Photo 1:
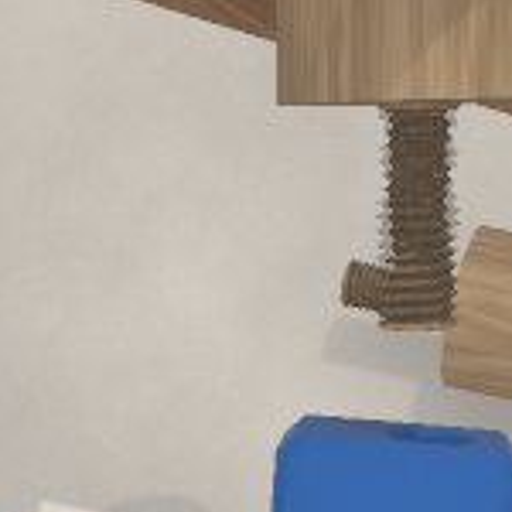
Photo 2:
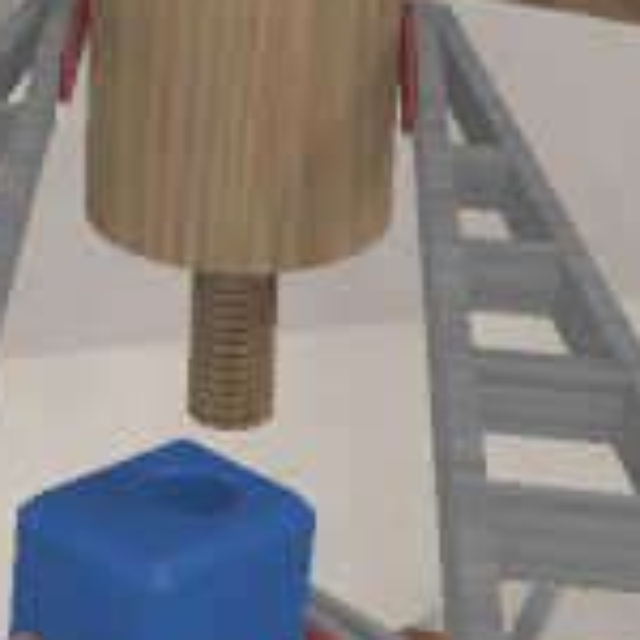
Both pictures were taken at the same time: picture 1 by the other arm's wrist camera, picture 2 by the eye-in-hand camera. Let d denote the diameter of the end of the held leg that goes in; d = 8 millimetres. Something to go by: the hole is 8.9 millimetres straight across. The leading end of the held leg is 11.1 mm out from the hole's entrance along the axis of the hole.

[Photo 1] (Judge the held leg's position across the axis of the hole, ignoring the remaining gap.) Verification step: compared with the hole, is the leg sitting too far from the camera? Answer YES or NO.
NO

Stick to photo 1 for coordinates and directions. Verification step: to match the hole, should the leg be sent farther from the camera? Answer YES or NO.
YES

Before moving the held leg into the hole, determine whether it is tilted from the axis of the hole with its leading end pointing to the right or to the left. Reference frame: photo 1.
right

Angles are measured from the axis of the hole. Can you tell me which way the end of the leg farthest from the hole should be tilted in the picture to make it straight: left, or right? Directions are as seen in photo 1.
Right

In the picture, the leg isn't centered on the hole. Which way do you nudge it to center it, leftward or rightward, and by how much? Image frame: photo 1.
Rightward, 2 mm
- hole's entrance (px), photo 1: (431, 436)
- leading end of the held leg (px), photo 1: (417, 327)
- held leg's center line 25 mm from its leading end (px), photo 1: (419, 50)
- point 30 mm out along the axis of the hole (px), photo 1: (463, 123)
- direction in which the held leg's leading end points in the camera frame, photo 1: [0.02, 0.95, 0.31]
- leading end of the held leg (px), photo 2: (229, 411)
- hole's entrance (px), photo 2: (194, 490)
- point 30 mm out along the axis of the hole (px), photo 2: (222, 194)
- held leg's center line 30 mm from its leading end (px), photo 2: (240, 106)
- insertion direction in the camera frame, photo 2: [-0.06, 0.93, 0.36]
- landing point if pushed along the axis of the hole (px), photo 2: (219, 519)
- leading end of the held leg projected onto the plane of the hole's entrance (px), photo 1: (406, 442)

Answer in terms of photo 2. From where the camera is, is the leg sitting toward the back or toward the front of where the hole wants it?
front

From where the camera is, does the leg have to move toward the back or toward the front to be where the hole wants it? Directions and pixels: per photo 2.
back
